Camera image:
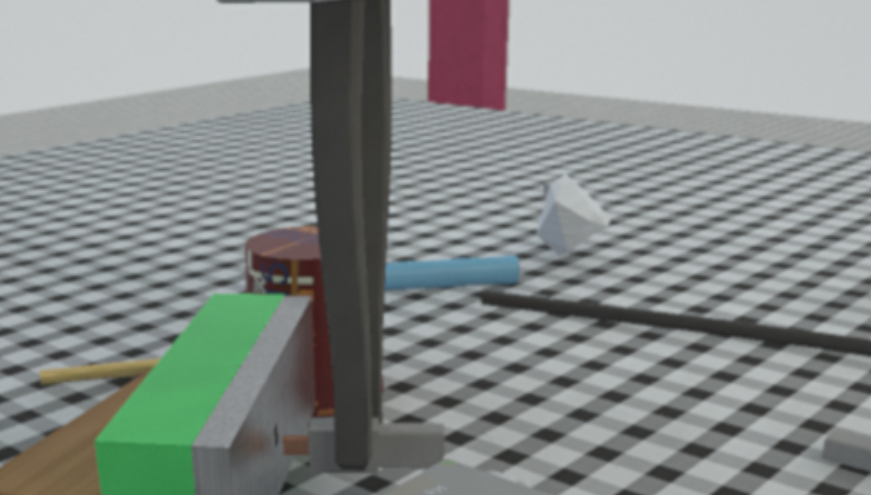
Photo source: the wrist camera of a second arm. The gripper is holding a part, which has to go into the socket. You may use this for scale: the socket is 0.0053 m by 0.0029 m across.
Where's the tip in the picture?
(283, 445)

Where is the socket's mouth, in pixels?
(276, 435)

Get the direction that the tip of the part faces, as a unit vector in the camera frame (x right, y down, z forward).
[-1.00, -0.01, 0.05]

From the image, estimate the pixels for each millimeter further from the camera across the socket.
0.9

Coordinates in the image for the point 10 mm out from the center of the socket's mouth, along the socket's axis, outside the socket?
(319, 437)

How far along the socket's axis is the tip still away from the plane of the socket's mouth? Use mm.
1.9 mm

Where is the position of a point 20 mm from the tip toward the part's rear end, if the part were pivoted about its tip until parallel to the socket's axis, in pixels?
(369, 448)

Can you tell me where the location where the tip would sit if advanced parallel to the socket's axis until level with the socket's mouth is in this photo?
(275, 444)

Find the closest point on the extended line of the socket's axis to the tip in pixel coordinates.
(284, 435)

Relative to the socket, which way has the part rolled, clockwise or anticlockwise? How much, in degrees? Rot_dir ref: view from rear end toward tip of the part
Hard to tell from this view: somewhere between 9 deg clockwise and 33 deg anticlockwise. A closer look or another angle would help.

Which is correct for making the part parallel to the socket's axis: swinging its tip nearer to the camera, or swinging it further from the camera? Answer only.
further

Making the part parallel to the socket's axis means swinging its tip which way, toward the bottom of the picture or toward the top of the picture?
up

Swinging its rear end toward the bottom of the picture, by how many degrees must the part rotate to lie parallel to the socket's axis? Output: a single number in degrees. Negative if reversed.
+2

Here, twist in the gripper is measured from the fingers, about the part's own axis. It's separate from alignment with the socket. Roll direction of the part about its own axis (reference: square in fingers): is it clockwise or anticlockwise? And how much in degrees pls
Hard to tell from this view: somewhere between 30 deg clockwise and 12 deg anticlockwise. I'd look again from closer, or from another side.
